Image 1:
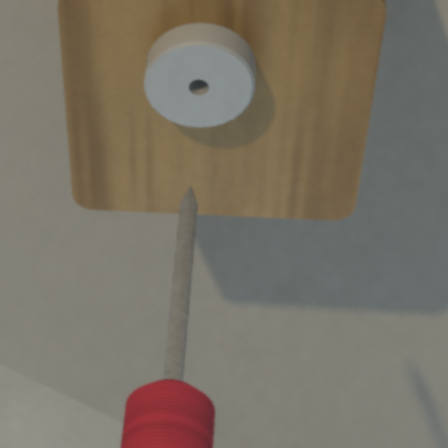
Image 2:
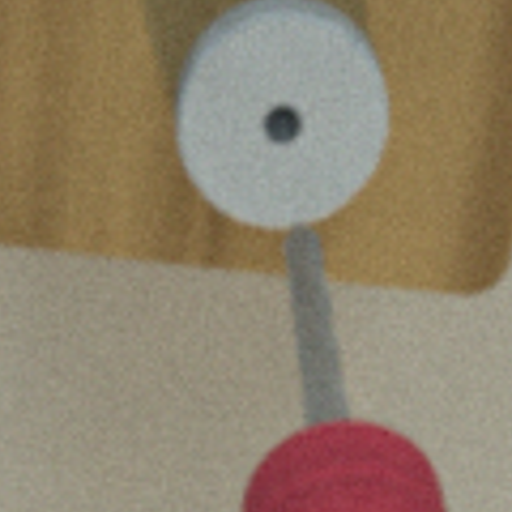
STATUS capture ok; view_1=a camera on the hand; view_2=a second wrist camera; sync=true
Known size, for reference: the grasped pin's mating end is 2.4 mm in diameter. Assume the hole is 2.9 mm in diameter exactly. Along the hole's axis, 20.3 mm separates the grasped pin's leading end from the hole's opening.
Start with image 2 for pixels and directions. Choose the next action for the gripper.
It's lined up and straight, so slide it straight in.
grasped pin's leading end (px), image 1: [190, 186]
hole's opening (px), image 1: [198, 87]
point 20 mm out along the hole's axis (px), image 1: [190, 184]
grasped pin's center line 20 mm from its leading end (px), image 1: [180, 297]
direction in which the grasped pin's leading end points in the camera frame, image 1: [0.14, -0.74, 0.66]
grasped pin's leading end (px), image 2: [298, 223]
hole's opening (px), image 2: [282, 124]
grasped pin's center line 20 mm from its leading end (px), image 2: [319, 359]
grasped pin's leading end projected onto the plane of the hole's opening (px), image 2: [282, 123]
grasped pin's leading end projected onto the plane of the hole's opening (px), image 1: [198, 88]
